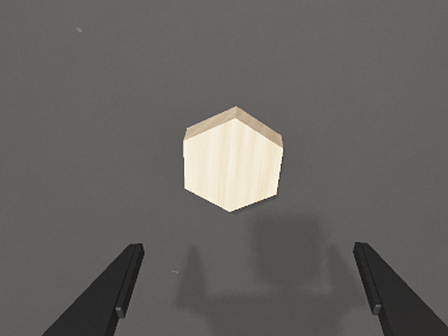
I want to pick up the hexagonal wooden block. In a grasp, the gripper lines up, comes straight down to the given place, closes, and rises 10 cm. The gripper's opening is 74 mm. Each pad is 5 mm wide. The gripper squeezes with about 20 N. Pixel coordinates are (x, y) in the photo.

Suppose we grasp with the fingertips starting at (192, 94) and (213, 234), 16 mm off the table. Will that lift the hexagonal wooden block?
No
